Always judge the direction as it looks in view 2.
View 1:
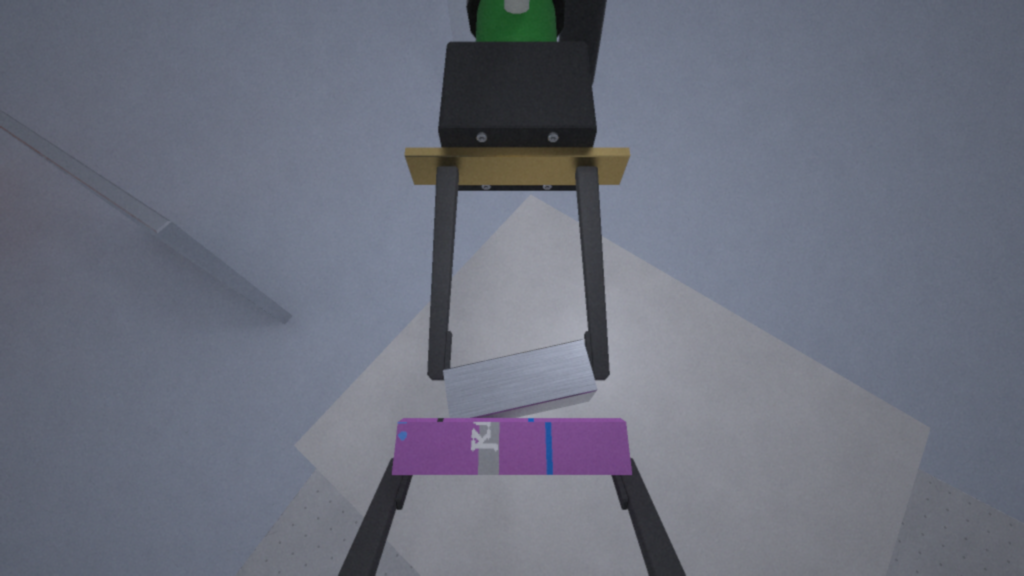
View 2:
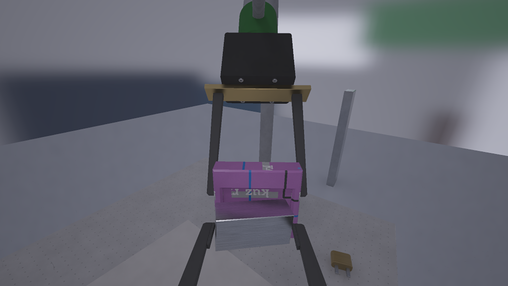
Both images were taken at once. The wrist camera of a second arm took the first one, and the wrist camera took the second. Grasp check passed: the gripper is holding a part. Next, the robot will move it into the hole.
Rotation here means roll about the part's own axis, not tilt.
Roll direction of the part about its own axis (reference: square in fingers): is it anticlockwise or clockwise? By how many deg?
Clockwise, 3.8°

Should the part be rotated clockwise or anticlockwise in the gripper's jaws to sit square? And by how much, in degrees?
Anticlockwise, 3.8°
